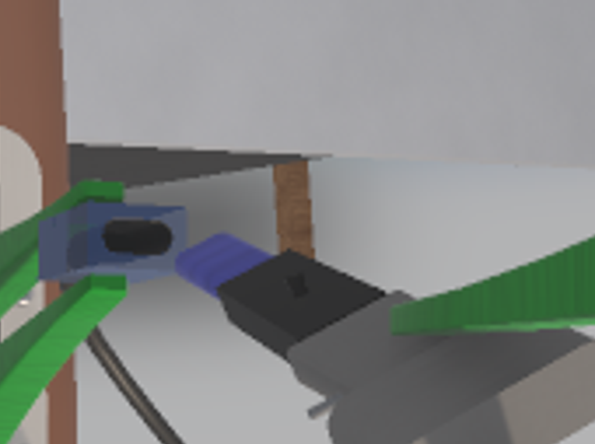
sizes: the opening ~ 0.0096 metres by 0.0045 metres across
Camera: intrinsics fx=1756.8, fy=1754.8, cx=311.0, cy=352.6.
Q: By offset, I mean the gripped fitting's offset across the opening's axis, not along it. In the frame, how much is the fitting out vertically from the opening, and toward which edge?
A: 4.6 mm, toward the bottom edge
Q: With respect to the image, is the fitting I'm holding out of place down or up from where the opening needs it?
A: down
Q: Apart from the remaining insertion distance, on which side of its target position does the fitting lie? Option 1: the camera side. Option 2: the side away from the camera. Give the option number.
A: 2
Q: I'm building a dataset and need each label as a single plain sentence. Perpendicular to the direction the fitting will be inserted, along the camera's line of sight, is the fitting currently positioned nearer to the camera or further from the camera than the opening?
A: It is positioned further from the camera.
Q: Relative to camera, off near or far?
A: Far
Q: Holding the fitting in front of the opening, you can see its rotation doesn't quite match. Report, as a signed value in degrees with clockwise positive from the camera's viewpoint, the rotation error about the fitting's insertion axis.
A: -30 degrees
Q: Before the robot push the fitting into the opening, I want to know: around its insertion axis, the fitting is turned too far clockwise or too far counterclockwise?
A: Too far counterclockwise
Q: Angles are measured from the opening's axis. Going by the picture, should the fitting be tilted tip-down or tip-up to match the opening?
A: tip-down
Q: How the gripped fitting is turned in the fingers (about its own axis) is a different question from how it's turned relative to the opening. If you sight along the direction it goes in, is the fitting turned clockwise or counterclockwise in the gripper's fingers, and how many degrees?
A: Counterclockwise, 30 degrees
